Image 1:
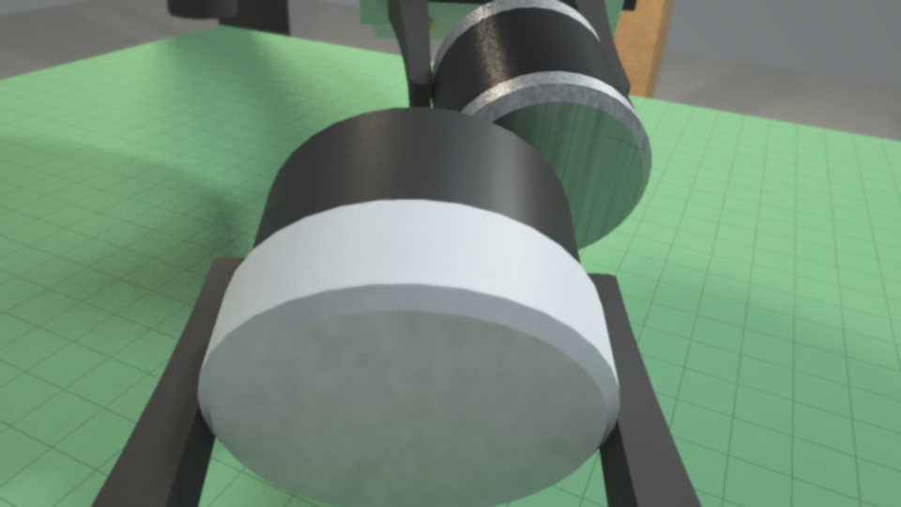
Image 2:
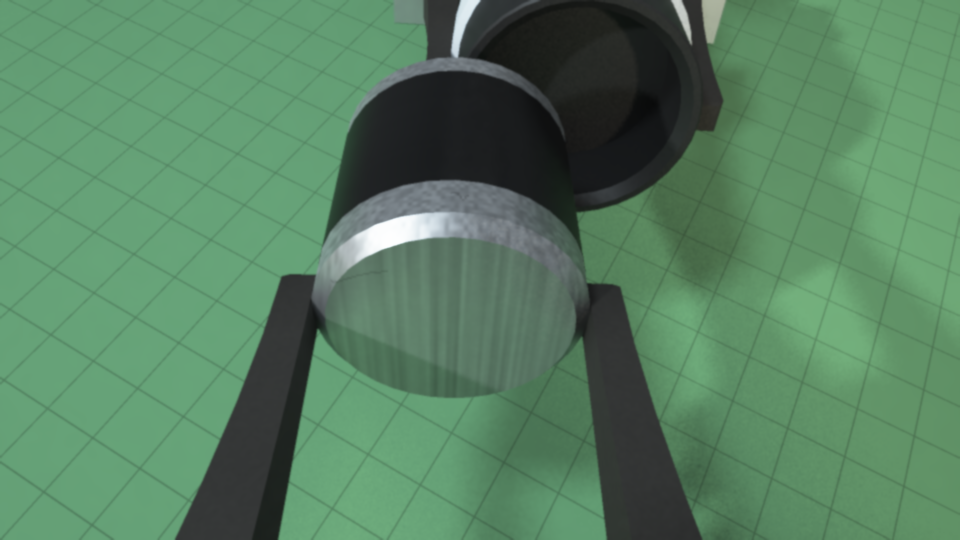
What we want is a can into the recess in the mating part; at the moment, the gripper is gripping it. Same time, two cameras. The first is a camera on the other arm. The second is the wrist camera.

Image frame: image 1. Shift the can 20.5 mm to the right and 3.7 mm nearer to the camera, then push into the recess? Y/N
No. That move goes the wrong way. Tilt the can's back end 3 deg to the right and 3 deg nearer to the camera, pivoting on its leading end. Shift the can 20.5 mm to the left and 3.7 mm nearer to the camera. Then slide it straight in.
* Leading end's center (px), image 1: [545, 188]
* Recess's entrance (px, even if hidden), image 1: [419, 234]
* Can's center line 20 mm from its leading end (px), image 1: [529, 125]
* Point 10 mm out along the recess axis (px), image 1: [421, 191]
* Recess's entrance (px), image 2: [575, 115]
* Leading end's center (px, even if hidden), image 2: [456, 150]
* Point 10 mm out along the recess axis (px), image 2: [579, 145]
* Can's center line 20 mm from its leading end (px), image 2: [454, 230]
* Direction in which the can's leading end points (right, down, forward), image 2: [0.00, -0.72, 0.70]
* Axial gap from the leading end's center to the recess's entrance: 13.1 mm
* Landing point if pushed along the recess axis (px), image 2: [461, 110]
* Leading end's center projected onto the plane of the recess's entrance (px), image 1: [554, 242]
